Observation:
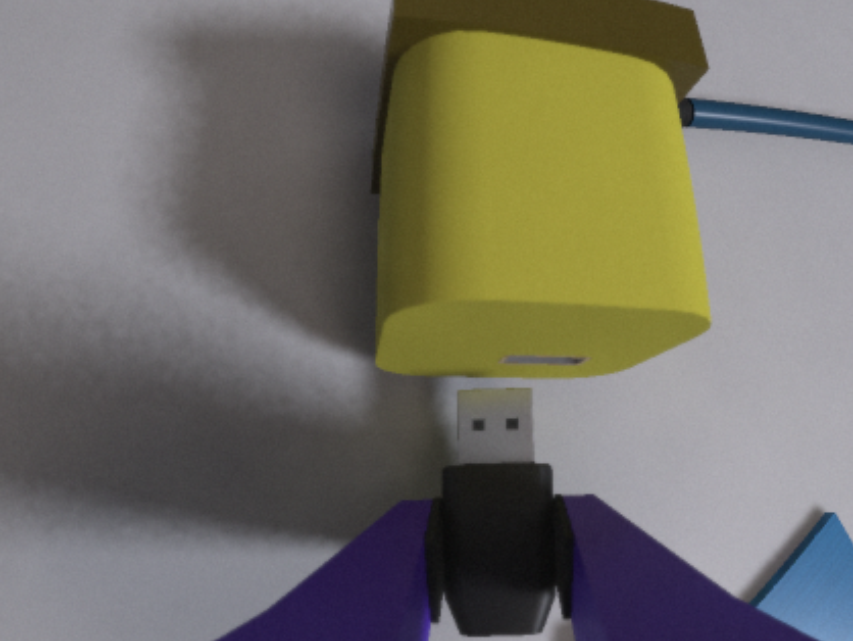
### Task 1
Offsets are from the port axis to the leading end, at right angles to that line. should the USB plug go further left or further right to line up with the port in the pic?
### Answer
further right

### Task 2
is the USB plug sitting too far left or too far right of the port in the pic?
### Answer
too far left

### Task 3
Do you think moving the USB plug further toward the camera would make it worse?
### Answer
No

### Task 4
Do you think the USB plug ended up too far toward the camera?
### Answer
No

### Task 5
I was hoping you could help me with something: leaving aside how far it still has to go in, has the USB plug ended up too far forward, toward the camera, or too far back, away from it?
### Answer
back
